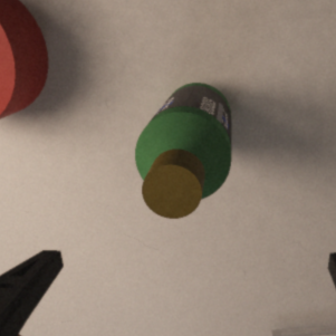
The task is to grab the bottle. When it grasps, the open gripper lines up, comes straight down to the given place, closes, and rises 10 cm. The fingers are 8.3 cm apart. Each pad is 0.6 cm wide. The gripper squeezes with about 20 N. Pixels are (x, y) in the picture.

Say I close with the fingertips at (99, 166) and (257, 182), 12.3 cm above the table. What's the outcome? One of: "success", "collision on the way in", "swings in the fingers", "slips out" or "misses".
success
